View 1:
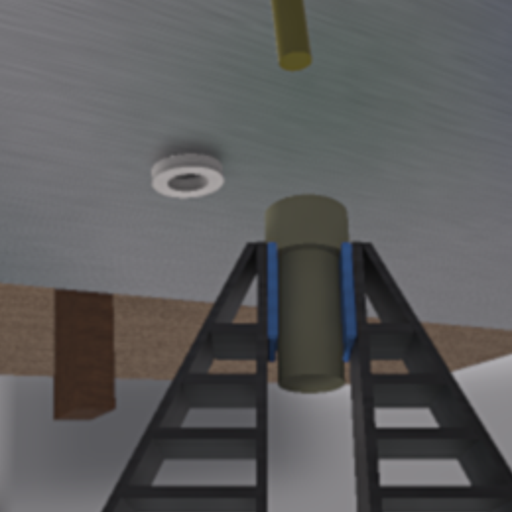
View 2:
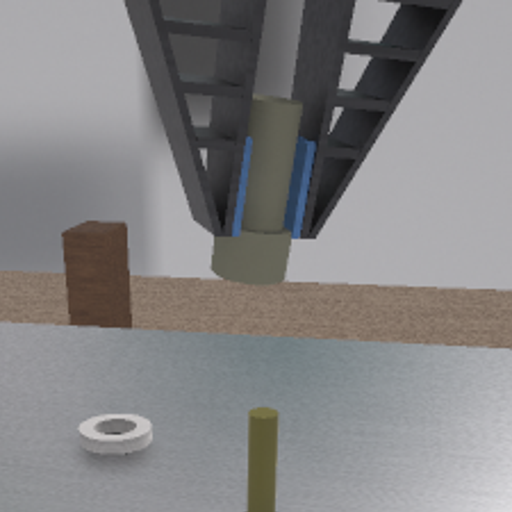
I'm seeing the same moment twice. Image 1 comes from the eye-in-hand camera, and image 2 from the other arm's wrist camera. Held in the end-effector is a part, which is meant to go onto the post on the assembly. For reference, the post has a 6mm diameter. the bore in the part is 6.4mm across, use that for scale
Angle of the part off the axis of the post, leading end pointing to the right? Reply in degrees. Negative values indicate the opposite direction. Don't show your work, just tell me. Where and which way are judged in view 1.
4.7
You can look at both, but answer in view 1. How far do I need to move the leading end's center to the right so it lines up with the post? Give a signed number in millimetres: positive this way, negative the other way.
1.6
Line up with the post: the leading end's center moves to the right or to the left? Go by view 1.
right
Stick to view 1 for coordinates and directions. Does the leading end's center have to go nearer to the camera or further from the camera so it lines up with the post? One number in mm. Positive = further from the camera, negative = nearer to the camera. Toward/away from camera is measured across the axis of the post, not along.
-10.1
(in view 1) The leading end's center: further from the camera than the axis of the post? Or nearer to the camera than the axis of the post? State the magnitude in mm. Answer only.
further, 10.1 mm
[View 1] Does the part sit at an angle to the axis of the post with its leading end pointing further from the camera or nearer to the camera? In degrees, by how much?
further, 6.9°
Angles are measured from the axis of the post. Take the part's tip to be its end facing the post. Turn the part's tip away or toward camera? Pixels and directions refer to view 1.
toward
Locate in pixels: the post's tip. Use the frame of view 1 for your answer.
[295, 61]
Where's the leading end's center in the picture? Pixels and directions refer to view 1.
[306, 214]
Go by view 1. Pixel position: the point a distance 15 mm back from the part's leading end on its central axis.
[308, 294]
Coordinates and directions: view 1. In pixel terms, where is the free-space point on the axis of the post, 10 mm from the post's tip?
[302, 111]
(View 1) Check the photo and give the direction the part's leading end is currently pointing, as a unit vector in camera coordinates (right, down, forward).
[0.00, -0.87, 0.49]
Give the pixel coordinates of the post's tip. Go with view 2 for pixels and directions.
[263, 412]
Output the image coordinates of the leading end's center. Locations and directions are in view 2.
[247, 273]
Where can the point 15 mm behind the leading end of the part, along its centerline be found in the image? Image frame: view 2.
[259, 191]
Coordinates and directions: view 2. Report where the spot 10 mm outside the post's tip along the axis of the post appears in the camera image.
[264, 362]
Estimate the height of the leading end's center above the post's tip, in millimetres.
24.5 mm
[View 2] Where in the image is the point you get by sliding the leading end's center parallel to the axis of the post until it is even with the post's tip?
[245, 396]
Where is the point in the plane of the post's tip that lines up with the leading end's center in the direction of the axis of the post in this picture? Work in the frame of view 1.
[290, 93]
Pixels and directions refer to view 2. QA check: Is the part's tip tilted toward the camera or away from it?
The tip is tilted 3.6° away from the camera.
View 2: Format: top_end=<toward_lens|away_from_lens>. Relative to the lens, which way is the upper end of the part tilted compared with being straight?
top_end=toward_lens
